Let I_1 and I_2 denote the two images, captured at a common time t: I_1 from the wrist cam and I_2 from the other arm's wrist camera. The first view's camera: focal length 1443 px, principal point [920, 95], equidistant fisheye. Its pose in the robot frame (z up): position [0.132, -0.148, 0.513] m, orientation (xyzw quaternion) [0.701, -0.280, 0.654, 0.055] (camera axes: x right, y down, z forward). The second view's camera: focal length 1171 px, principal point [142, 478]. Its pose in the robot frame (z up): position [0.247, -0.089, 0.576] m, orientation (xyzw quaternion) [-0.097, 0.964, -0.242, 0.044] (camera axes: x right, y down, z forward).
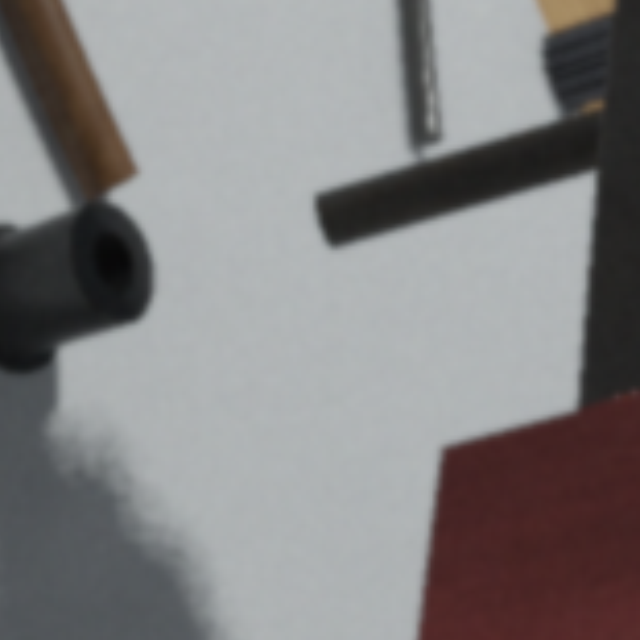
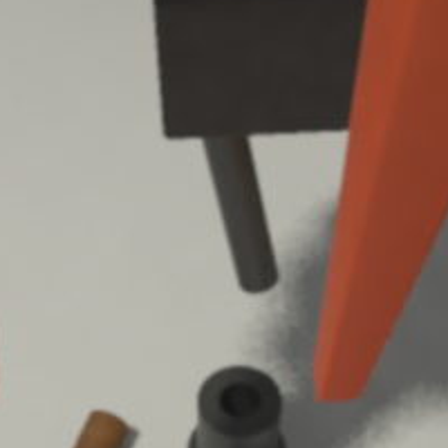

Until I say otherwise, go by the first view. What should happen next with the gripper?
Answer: Swing the grasped peg's tail end 16° toward the camera, pivoting on its tip. Move the grasped peg 3 mm up in the image. Then push it straight in.
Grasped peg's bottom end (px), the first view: [325, 221]
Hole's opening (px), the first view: [115, 261]
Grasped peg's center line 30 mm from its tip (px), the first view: [579, 144]
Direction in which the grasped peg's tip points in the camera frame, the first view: [-0.95, 0.28, -0.14]
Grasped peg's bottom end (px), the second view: [258, 279]
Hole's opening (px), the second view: [239, 399]
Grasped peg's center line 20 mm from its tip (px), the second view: [234, 177]
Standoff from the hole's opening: 31 mm
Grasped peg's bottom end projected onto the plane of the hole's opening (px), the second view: [250, 387]
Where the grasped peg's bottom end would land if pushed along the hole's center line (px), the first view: [123, 287]
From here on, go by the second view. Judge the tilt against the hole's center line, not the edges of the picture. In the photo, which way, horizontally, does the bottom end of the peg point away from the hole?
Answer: Right
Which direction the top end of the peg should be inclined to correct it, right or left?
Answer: It should be inclined to the right.
